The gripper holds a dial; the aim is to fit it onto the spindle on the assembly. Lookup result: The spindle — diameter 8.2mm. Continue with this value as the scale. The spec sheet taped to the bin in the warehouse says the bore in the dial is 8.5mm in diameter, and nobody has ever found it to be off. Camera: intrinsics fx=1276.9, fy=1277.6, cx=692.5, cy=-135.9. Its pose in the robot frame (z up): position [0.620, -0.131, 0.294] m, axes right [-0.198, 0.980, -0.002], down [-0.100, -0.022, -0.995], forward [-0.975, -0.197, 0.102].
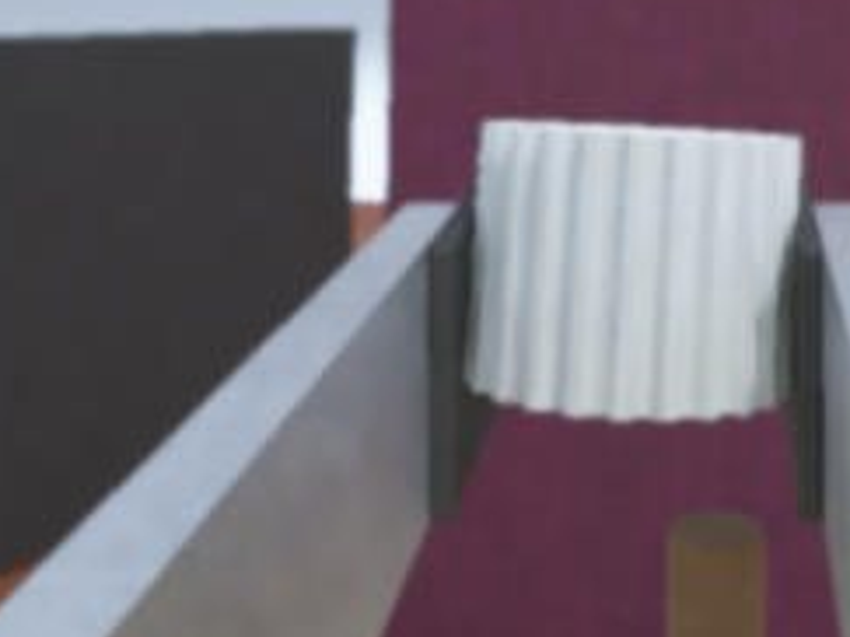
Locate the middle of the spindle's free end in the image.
[715, 530]
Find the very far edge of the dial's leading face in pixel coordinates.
[631, 352]
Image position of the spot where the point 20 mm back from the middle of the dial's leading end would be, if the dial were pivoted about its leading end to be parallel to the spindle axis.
[628, 149]
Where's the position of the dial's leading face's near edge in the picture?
[623, 416]
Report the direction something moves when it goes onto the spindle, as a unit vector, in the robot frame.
[0.00, 0.00, -1.00]
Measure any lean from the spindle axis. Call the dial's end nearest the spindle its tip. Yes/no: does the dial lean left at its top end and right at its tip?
no
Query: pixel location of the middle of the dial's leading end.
[628, 380]
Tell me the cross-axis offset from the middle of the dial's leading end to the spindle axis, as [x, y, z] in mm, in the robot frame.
[0.1, 7.8, 0.0]
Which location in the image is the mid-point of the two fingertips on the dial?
[642, 292]
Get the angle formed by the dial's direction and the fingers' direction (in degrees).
101°
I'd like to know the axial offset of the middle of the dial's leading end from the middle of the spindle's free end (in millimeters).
12.0 mm
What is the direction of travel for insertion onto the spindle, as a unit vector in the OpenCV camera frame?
[0.00, 0.99, -0.10]
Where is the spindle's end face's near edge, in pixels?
[717, 551]
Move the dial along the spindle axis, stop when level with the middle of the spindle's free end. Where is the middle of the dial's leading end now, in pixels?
[627, 523]
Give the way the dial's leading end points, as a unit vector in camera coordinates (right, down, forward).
[-0.05, 0.98, -0.19]
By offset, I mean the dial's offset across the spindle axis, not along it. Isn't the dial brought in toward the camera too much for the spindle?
No
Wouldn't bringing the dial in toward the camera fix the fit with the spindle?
Yes
